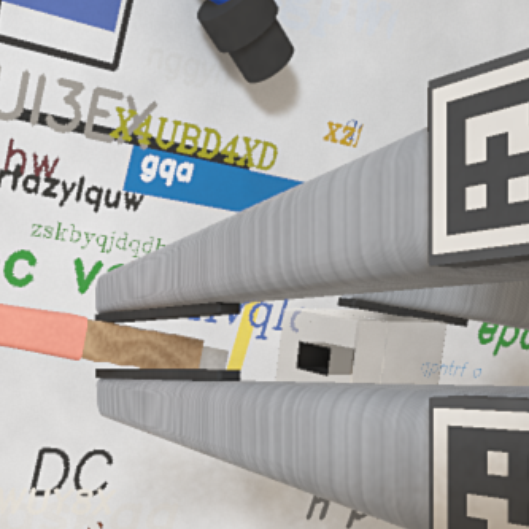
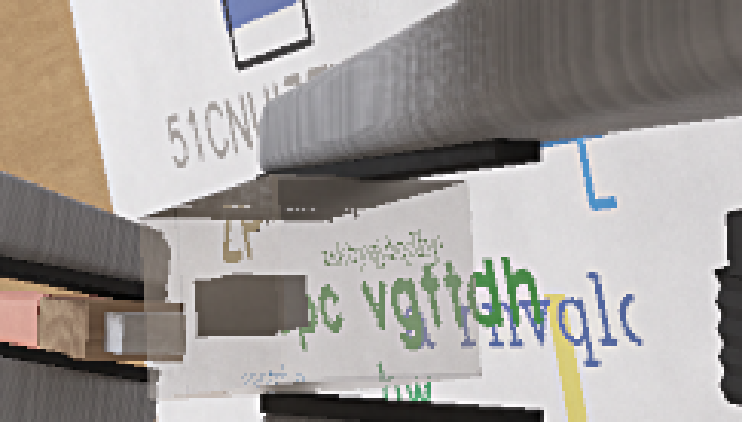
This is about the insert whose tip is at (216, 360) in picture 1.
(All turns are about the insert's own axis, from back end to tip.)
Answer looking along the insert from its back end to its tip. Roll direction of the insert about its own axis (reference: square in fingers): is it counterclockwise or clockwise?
clockwise
